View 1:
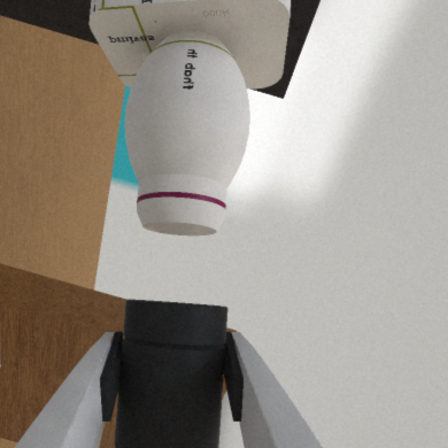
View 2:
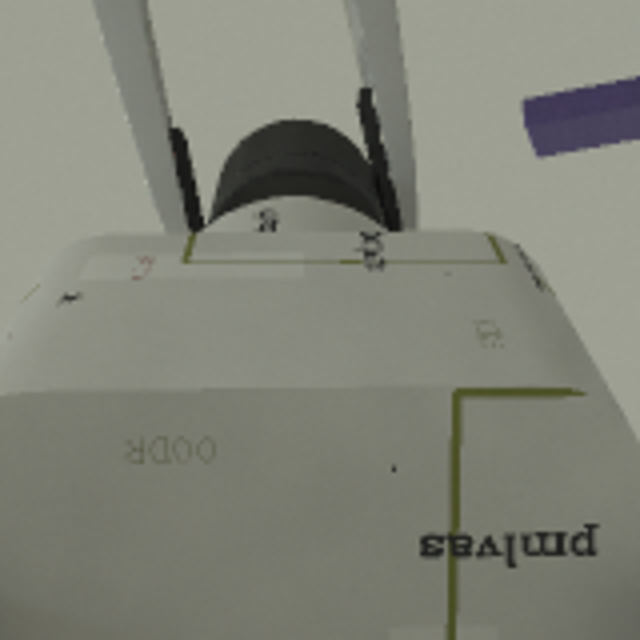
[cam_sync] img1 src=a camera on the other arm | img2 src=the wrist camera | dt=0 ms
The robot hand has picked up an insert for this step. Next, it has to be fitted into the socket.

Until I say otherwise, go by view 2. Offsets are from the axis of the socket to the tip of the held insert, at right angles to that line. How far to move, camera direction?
4.0 mm away from the camera.
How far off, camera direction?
4.0 mm too close to the camera.
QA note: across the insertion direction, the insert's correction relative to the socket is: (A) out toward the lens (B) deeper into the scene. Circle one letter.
B
